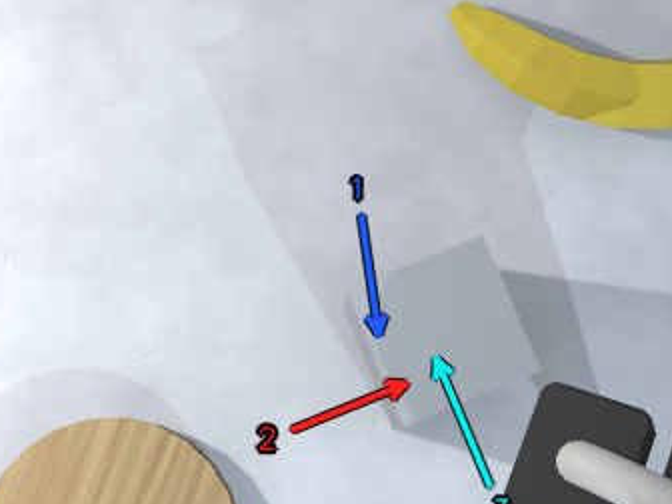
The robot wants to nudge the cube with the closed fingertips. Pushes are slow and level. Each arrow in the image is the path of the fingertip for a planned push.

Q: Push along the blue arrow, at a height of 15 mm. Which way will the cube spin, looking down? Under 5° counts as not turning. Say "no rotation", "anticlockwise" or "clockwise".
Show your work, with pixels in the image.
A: The push goes from (361, 216) to (378, 333).
In the image, it goes mostly down.
The center of mass is at (435, 338). Projected to the push's height, it's at (431, 342).
The push's line passes left of the center of mass.
Pushing down, left of the center of mass, turns it counterclockwise.
Answer: anticlockwise
